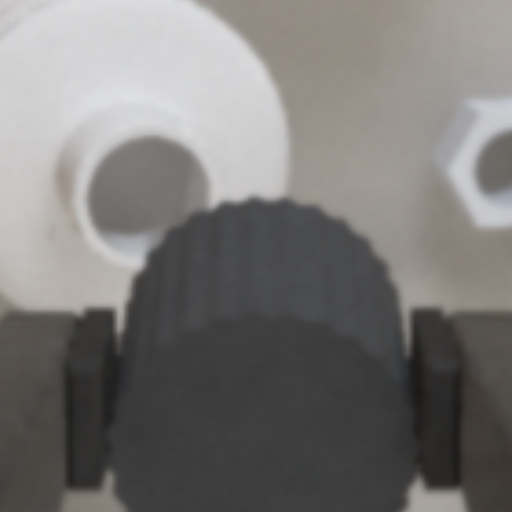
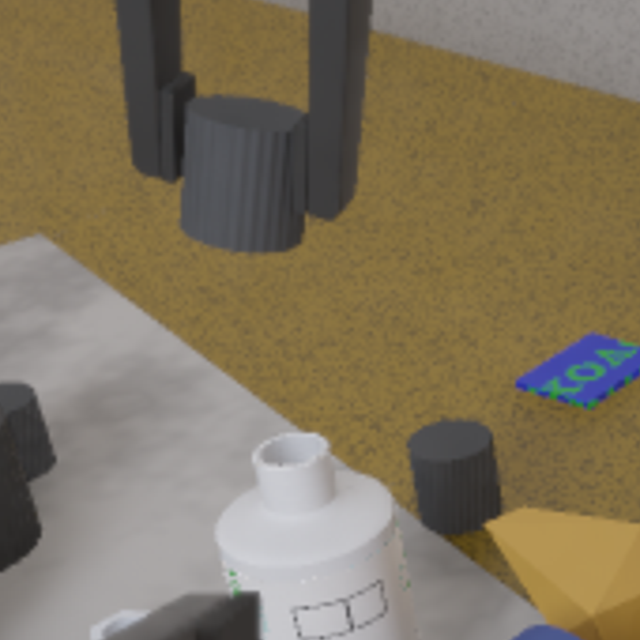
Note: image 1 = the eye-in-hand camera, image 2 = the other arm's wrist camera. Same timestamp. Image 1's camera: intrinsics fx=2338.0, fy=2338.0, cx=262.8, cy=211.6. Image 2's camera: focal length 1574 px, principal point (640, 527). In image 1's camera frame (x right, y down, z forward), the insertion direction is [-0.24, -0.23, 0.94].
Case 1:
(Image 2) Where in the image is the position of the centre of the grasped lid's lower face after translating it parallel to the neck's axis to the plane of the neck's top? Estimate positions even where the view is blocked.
(290, 449)
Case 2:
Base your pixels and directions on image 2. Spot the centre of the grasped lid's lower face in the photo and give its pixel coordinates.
(241, 232)
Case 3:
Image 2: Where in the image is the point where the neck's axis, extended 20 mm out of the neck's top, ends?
(267, 343)
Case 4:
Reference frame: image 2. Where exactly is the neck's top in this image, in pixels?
(290, 450)
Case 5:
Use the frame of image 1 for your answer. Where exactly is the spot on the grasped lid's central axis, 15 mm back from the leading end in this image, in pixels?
(263, 426)
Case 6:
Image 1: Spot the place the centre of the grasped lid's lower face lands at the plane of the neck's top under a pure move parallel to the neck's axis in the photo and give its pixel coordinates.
(150, 198)
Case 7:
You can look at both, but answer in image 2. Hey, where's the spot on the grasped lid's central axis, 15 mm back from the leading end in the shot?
(249, 137)
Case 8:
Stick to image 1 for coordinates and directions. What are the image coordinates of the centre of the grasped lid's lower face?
(263, 326)
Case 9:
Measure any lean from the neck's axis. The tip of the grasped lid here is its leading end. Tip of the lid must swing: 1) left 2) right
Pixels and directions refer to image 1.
1
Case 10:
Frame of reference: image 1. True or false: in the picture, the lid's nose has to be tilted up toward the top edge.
False
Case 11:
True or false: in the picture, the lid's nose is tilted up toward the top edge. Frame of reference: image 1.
True
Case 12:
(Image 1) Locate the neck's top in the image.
(149, 197)
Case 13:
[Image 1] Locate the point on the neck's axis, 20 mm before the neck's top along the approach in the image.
(200, 256)
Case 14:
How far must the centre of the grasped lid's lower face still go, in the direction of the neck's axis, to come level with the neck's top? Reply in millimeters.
39.2 mm
